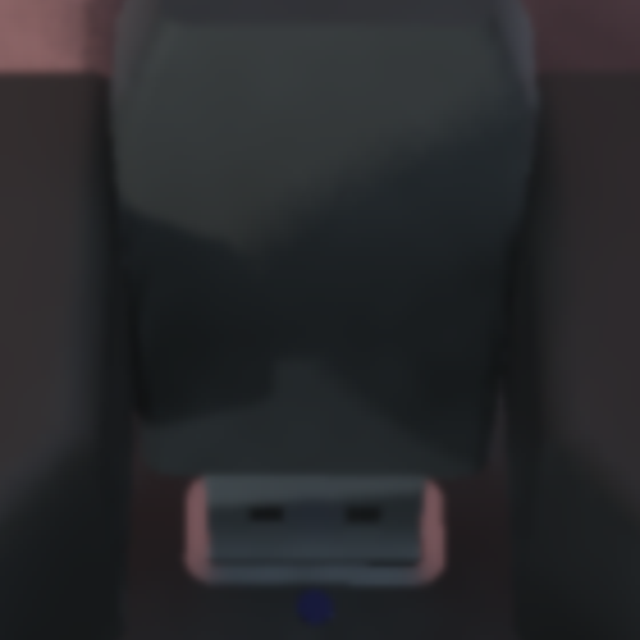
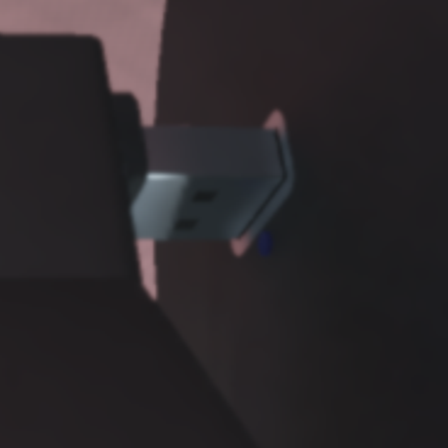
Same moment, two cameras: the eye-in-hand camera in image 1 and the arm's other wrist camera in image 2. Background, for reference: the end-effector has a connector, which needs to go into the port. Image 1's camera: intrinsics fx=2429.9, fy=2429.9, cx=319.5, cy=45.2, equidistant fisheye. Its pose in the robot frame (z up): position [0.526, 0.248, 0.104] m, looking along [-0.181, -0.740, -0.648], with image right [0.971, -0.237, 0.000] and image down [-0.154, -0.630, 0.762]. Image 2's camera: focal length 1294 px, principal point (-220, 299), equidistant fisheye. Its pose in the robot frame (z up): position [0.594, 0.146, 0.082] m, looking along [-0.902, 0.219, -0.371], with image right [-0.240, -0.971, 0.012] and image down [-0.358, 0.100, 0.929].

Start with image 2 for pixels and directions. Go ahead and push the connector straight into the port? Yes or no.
Yes. It's lined up and straight, so push it straight in.

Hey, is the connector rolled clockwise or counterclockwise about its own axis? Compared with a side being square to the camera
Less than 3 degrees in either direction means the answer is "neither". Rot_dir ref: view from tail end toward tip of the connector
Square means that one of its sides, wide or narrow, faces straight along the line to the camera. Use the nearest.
Counterclockwise
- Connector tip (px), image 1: (313, 528)
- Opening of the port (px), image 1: (314, 529)
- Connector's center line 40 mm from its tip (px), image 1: (323, 84)
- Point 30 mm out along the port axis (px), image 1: (322, 220)
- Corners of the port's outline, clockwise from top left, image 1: (208, 492), (420, 494), (422, 566), (206, 564)
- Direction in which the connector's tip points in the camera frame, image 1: [-0.01, 0.65, 0.76]
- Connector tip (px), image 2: (255, 186)
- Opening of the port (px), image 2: (257, 186)
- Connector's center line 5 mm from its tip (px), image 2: (199, 185)
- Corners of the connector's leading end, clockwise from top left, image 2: (275, 126), (285, 177), (236, 241), (228, 194)
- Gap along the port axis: 0 mm
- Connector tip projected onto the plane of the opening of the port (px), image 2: (257, 186)
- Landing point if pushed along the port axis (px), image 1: (313, 529)
